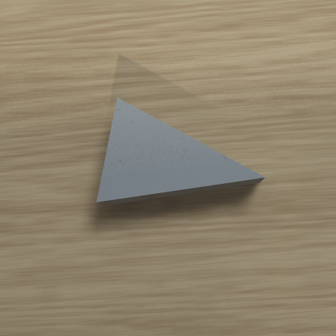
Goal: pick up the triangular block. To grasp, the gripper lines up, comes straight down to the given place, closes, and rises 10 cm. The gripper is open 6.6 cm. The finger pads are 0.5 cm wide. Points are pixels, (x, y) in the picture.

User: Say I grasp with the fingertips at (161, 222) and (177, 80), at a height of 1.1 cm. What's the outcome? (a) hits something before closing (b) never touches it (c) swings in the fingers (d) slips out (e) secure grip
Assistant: e
